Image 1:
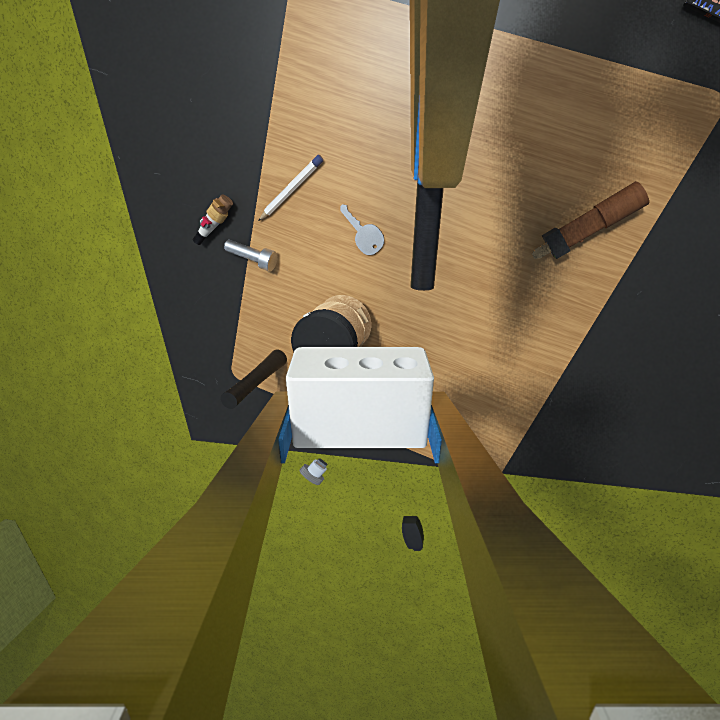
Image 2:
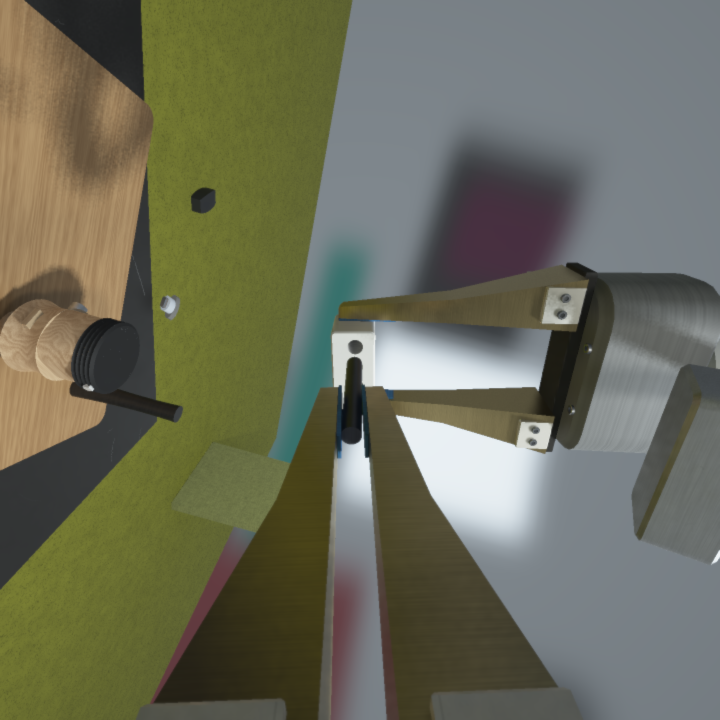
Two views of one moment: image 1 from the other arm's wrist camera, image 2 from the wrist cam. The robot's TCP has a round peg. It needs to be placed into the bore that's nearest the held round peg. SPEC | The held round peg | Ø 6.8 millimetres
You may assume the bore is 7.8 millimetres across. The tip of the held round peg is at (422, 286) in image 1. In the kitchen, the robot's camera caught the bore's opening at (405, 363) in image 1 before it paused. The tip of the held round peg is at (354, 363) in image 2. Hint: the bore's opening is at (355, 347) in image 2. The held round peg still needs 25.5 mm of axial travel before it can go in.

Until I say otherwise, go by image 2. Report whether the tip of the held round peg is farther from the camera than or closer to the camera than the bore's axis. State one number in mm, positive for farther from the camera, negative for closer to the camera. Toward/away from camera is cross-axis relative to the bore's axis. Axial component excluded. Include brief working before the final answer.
Image 2: tip at (354, 363), bore at (355, 347)
Image 1: tip at (422, 286), bore at (405, 363)
Let g be the gap along the axis, d the offset away from image 2's camera, and s the offset to the right in image 2
s ≈ 0.3 mm
In image 2 it looks 7.2 mm out along the axis: 0.4 g + 0.91 d = 7.2
In image 1 it looks 22.3 mm out along the axis: 0.88 g - 0.02 d - 0.48 s = 22.3
Solving: g = 25.4 mm, d = -3.3 mm
Final answer: -3.3
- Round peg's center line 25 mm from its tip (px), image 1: (429, 193)
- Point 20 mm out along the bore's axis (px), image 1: (409, 304)
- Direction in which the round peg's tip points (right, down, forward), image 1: [0.00, 0.87, 0.49]
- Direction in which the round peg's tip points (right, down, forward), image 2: [0.01, -0.43, 0.90]
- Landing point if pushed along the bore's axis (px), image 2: (356, 340)
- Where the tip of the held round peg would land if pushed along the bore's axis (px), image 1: (416, 363)
